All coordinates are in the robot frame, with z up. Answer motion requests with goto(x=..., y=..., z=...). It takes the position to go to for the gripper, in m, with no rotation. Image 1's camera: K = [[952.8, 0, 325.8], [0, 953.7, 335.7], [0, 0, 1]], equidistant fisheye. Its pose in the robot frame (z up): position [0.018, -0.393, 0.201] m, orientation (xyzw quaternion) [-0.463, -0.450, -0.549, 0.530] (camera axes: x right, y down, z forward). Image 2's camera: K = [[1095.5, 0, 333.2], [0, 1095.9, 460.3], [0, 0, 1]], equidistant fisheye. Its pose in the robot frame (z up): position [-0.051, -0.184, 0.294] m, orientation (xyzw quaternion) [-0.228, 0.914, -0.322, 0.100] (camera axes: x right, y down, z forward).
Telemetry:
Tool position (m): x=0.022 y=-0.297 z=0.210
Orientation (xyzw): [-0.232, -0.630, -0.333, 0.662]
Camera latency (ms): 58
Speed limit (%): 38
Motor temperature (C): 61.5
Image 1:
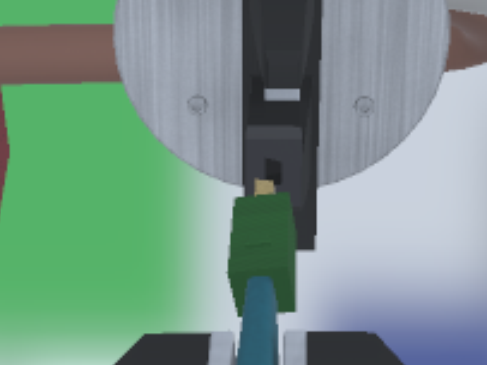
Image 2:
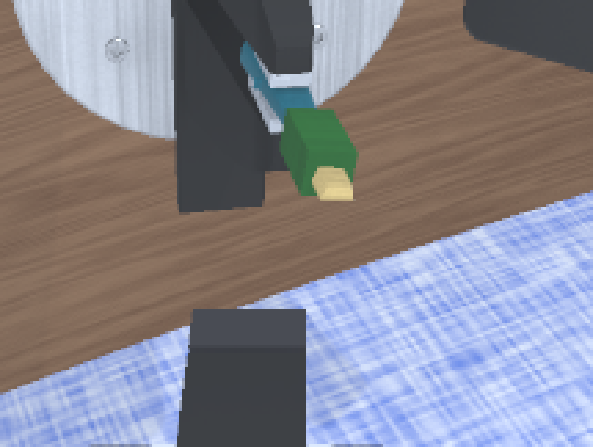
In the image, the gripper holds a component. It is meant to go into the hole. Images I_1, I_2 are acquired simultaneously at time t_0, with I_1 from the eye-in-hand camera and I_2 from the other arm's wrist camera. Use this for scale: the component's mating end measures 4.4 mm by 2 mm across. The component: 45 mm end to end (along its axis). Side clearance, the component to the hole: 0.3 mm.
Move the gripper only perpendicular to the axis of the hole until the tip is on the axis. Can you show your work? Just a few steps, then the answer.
Now at x=0.022 y=-0.297 z=0.210
Move by x=0.008 y=0.005 z=0.001
x: 0.022 + 0.008 = 0.030
y: -0.297 + 0.005 = -0.292
z: 0.210 + 0.001 = 0.211
Final answer: goto(x=0.030, y=-0.292, z=0.211)
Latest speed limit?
38%
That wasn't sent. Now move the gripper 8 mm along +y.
goto(x=0.022, y=-0.289, z=0.210)
